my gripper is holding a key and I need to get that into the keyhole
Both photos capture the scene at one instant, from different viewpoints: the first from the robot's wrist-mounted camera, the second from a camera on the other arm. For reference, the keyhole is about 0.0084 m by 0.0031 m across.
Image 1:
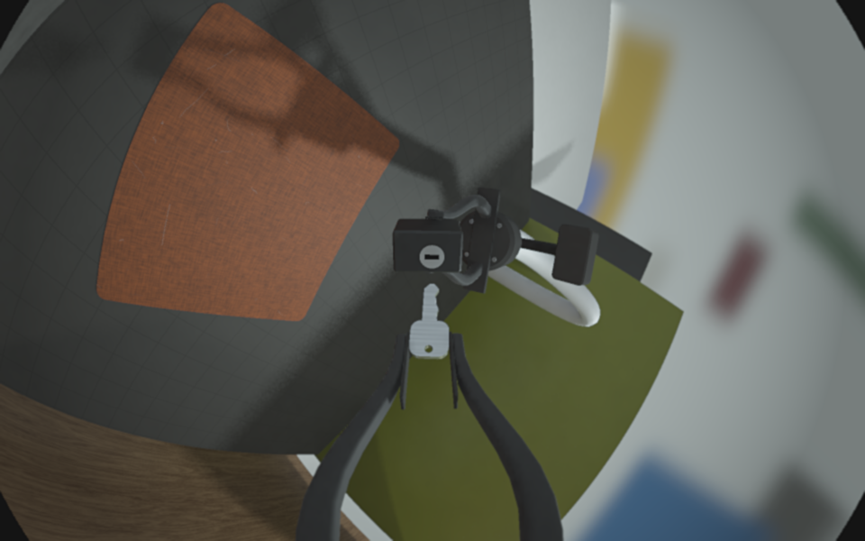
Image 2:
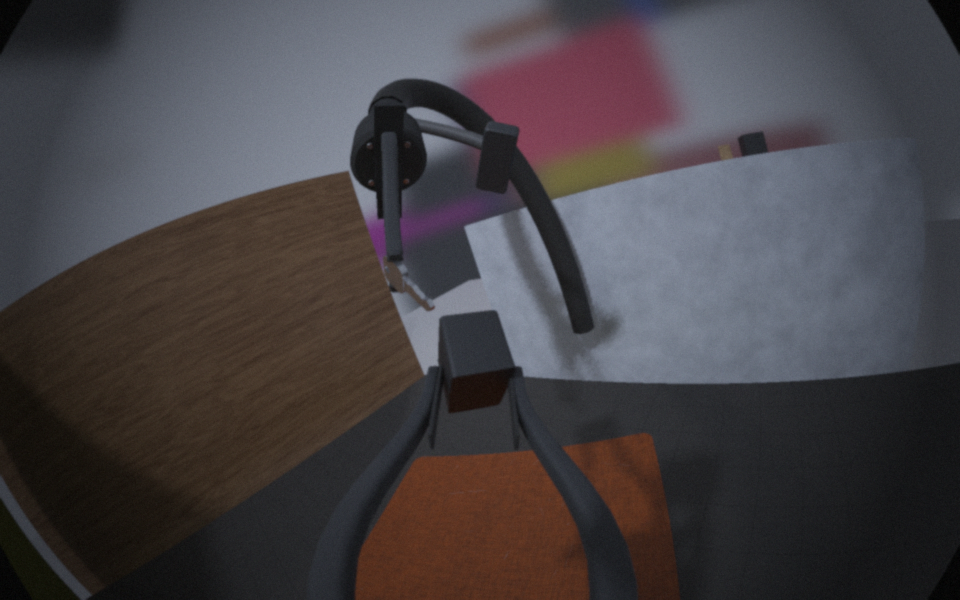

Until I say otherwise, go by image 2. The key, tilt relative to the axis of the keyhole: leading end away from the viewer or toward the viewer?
away
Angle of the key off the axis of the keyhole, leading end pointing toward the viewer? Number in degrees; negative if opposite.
-3
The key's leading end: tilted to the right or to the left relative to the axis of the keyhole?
right
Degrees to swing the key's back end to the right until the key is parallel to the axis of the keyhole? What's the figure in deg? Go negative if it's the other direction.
31
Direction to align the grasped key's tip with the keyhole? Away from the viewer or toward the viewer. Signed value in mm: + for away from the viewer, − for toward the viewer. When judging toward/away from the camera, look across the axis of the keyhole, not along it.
1.8
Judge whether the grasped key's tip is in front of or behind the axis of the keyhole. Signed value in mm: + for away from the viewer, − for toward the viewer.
-1.8
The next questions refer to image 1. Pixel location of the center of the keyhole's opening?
(431, 257)
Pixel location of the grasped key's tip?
(432, 285)
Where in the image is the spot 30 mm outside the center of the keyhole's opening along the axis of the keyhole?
(432, 279)
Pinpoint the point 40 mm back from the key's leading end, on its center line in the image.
(428, 357)
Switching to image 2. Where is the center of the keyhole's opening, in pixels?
(459, 334)
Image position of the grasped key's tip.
(432, 308)
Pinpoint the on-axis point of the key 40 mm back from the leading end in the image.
(386, 264)
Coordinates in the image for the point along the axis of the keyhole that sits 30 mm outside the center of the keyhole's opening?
(448, 285)
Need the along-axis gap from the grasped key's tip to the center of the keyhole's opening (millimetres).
16.5 mm
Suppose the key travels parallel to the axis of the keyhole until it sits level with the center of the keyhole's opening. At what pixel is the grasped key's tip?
(438, 336)
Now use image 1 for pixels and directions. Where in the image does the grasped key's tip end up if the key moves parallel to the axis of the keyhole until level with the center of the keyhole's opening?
(432, 272)
